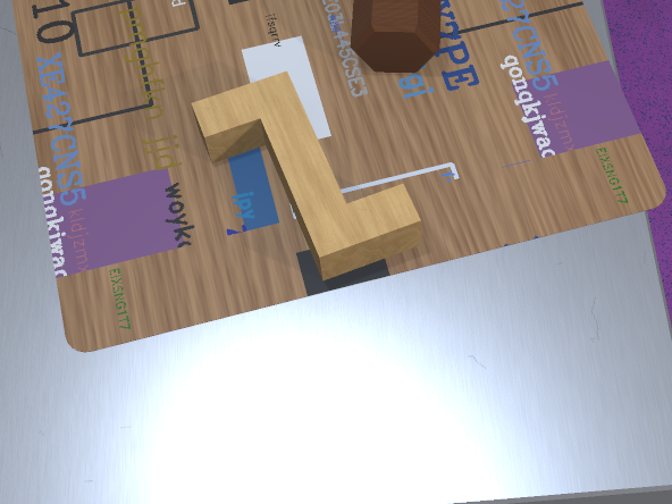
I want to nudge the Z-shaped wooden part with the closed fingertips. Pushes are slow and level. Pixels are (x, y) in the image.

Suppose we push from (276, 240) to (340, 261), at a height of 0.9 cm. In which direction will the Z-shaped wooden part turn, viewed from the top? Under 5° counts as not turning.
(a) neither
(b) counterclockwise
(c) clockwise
b
